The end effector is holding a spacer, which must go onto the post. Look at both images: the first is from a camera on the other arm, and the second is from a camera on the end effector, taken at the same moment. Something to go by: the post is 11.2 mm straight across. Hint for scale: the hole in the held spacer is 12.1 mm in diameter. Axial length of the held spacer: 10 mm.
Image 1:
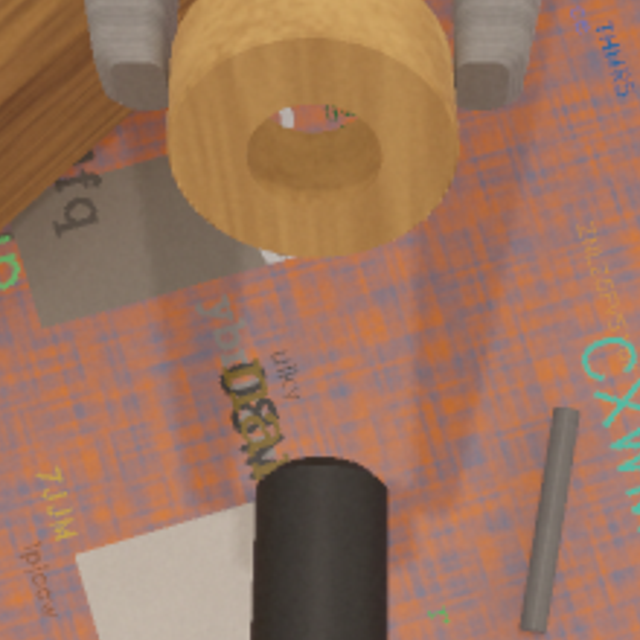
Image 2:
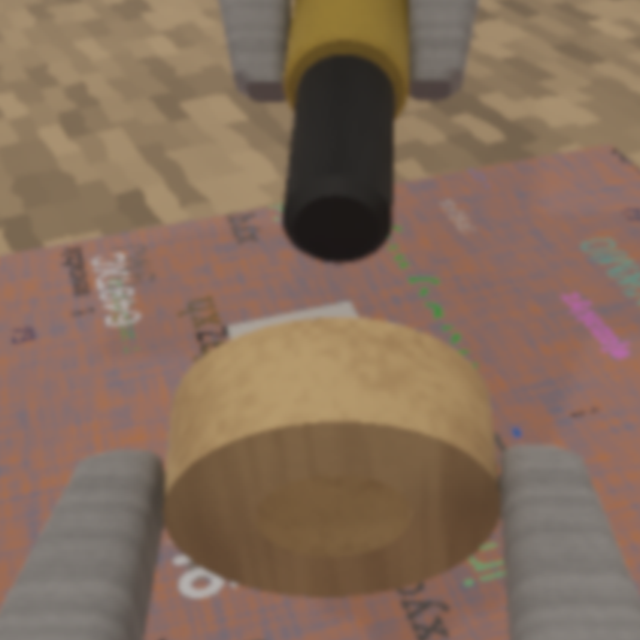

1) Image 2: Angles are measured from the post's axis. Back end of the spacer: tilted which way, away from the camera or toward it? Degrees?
Away from the camera, 9°

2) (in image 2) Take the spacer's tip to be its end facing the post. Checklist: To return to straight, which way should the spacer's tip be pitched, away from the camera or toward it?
The tip should be pitched 9° away from the camera.

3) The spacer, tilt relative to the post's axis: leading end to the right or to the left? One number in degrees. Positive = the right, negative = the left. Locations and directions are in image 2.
-4

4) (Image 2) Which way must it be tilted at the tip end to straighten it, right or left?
right

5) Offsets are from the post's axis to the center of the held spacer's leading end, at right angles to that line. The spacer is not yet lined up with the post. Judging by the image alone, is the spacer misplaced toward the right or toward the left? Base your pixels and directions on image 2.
Toward the right

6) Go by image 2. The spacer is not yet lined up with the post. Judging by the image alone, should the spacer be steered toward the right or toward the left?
Toward the left

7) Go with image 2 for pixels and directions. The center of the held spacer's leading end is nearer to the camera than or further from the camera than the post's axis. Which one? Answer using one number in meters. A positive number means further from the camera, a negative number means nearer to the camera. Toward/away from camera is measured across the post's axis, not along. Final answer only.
-0.0036

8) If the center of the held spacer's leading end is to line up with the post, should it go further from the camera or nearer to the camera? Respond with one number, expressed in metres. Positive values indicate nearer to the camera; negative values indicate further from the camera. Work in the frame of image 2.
-0.0036

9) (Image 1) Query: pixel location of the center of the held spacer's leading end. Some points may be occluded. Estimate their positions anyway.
[314, 158]

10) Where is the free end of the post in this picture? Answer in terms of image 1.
[322, 477]

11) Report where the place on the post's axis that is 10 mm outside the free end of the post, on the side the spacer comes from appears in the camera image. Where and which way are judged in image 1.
[324, 371]

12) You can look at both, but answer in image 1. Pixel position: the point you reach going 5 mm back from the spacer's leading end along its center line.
[313, 117]

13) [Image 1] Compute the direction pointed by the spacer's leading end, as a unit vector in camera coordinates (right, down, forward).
[0.05, 0.90, -0.43]

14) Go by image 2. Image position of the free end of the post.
[336, 229]

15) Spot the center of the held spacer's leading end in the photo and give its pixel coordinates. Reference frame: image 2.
[332, 414]

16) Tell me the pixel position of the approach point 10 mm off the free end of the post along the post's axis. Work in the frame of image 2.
[332, 294]

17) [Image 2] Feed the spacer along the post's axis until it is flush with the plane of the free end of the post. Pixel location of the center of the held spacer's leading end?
[345, 200]

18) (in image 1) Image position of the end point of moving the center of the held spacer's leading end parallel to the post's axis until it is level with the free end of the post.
[307, 459]
